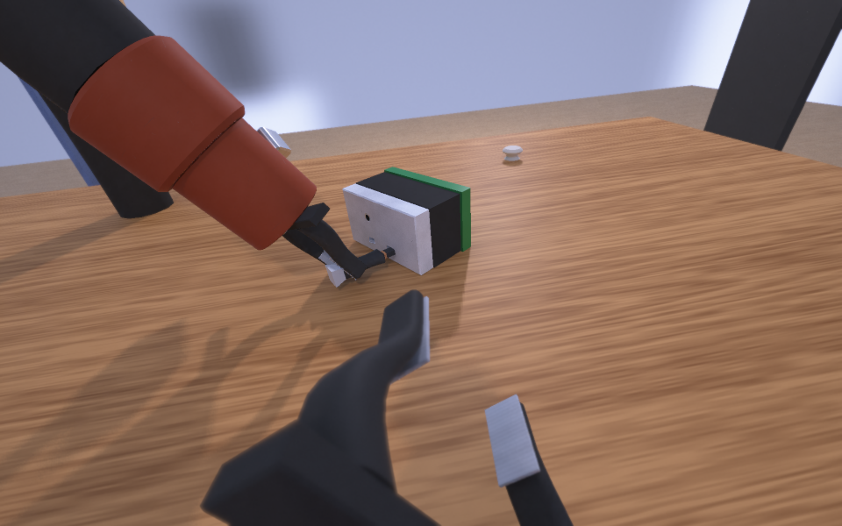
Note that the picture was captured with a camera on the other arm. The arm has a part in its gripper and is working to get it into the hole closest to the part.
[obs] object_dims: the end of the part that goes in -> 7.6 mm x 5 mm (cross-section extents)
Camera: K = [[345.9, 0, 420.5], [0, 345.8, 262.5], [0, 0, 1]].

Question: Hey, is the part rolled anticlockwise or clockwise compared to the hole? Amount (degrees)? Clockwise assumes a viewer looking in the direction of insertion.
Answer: Can't tell exactly from this view: somewhere between 19° clockwise and 32° anticlockwise. I'd look again from closer, or from another side.
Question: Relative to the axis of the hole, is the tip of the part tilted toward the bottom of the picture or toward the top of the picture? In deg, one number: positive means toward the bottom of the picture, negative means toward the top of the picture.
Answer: 6
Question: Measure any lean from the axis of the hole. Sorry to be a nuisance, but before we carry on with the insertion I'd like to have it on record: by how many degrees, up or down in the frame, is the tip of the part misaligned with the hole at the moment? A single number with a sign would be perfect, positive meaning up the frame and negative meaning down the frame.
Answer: -6°
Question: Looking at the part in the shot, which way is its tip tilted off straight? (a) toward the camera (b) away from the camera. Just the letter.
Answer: a
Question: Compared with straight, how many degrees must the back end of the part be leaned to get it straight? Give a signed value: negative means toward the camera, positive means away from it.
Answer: -10°
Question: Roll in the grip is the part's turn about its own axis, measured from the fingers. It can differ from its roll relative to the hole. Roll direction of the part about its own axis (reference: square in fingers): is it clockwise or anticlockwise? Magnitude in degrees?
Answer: Unclear from this view: somewhere between 25° clockwise and 26° anticlockwise. I'd look again from closer, or from another side.
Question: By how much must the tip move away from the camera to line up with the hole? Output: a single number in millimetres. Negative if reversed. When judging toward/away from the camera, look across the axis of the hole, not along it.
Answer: 5.6
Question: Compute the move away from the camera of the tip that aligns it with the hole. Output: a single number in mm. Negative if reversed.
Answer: 5.6
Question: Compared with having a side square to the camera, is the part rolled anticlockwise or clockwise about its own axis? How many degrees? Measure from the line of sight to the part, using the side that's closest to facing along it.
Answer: Unclear from this view: somewhere between 48° clockwise and 3° anticlockwise. A closer look or another angle would help.
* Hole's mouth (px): (389, 249)
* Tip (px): (393, 250)
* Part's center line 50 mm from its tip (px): (336, 273)
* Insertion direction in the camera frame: [0.71, -0.44, 0.55]
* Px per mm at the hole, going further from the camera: 0.6
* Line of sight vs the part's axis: 70°
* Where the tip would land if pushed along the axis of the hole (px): (394, 250)
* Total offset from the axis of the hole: 6.1 mm
